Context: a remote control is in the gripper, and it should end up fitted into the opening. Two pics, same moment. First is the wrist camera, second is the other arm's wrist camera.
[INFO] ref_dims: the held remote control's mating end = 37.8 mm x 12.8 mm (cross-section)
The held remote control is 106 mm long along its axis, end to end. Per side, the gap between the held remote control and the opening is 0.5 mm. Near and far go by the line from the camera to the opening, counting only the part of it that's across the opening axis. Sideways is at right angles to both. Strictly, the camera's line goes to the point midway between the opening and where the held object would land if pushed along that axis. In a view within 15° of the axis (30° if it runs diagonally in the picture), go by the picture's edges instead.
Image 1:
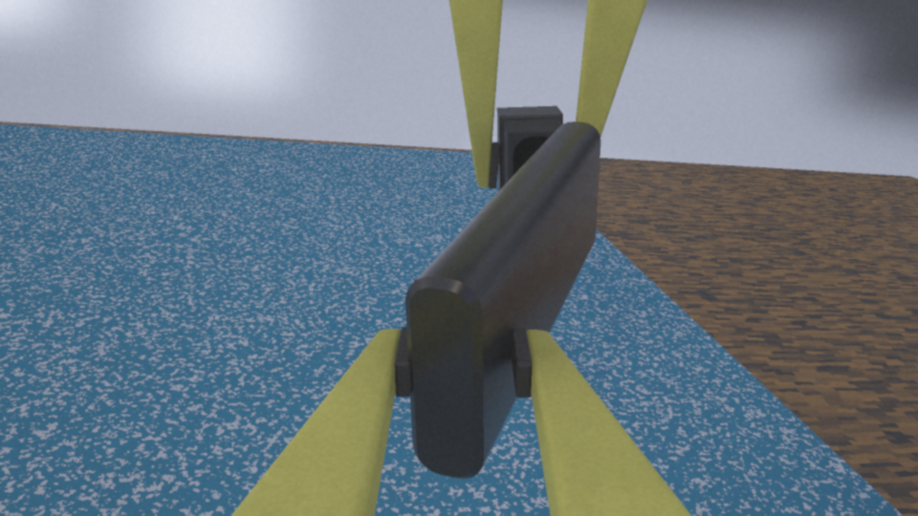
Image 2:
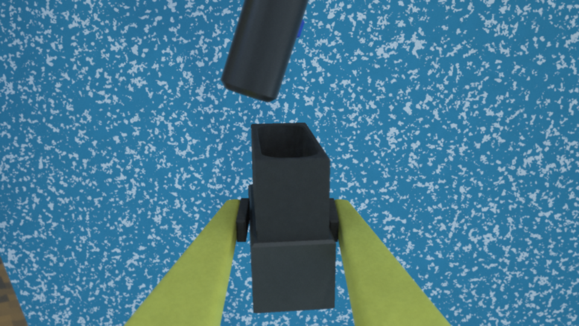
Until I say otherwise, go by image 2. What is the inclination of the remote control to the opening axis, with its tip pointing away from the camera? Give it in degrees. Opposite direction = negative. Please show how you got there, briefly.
If it were straight, the remote control would be seen about 82° from end-on
It's seen about 87° from end-on
Its rear end leans 87 - 82 = 5° further from the camera, so its tip points nearer to the camera
Answer: -5

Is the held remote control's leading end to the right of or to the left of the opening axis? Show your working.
Tip at (247, 90), opening at (284, 138)
Gap along the axis ≈ 13.9 mm
Pushed straight in, it lands at (248, 146)
Its miss has a component of 35.9 px to the left
Scale that way ≈ 3.83 px/mm
Offset = 35.9 / 3.83 = 9.4 mm
Answer: Left

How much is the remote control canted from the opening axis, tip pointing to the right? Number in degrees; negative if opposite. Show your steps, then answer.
Tip at (247, 90)
20 mm back along its center line: (272, 10)
If it were straight, that would be at (244, 5)
The difference has a component of 27.6 px to the right
At about 4.25 px/mm, that's 27.6 / 4.25 = 6.5 mm
Its rear end leans asin(6.5 / 20) = 19° that way, so its tip points to the left
Answer: -19

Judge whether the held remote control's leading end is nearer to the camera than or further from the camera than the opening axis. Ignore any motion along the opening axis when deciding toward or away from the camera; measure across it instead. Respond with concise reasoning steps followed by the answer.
Image 2: tip at (247, 90), opening at (284, 138)
Image 1: tip at (576, 187), opening at (536, 201)
Let g be the gap along the axis, d the offset away from image 2's camera, and s the offset to the right in image 2
s ≈ -9.4 mm
In image 2 it looks 11.7 mm out along the axis: 0.97 g + 0.23 d + 0.01 s = 11.7
In image 1 it looks -0.2 mm out along the axis: 0.28 g + 0.9 d - 0.34 s = -0.2
Solving: g = 14.1 mm, d = -8.2 mm
Answer: Nearer

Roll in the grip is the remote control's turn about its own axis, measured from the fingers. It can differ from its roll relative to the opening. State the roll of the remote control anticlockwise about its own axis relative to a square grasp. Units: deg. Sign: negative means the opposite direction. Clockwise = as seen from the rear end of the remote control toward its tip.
1

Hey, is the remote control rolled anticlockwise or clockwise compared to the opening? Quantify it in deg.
Clockwise, 1 degree

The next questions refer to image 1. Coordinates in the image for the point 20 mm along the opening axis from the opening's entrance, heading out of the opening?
(543, 220)

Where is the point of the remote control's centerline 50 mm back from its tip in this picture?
(530, 255)

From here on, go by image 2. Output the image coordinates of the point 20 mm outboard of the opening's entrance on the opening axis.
(284, 62)

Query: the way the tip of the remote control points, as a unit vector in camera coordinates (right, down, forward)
[-0.31, 0.93, 0.17]

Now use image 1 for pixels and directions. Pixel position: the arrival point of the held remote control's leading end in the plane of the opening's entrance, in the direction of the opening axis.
(569, 175)

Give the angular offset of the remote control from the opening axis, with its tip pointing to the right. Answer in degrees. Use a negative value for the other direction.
19

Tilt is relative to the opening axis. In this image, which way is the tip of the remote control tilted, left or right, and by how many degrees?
Right, 19 degrees

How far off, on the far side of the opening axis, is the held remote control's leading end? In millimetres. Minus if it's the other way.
-3.2
